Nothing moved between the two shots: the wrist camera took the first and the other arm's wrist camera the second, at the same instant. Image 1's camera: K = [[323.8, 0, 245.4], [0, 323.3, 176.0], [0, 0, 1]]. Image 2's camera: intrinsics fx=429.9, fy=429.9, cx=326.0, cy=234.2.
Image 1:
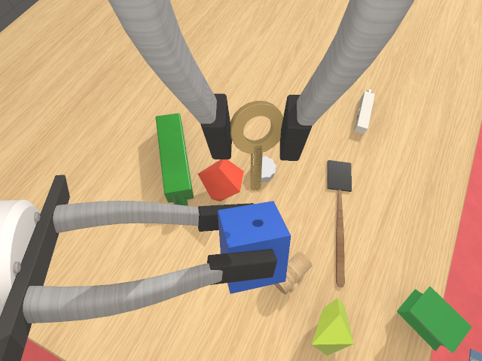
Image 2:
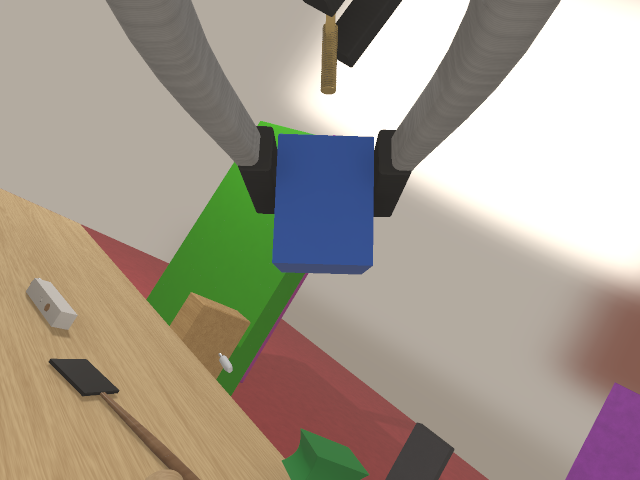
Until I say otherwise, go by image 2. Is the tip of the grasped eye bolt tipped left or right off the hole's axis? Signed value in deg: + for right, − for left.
0

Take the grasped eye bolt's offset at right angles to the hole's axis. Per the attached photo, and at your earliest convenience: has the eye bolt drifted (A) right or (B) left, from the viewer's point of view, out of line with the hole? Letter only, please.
B

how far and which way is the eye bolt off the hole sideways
1 mm left
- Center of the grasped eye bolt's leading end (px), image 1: (255, 187)
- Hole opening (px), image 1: (257, 222)
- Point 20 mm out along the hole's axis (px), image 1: (258, 196)
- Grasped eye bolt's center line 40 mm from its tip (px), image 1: (257, 120)
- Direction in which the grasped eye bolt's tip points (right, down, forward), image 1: [-0.01, 0.81, 0.59]
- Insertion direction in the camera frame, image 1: [0.00, 0.81, 0.59]
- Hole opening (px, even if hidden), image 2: (328, 156)
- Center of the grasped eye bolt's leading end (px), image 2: (328, 91)
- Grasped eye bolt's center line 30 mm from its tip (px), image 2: (330, 19)
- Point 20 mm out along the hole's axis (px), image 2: (329, 106)
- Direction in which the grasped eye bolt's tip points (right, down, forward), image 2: [-0.03, 0.98, -0.17]
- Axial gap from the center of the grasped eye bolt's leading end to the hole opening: 2.5 cm
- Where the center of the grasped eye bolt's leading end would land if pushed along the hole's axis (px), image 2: (326, 155)
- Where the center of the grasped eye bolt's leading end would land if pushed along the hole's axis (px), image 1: (254, 222)
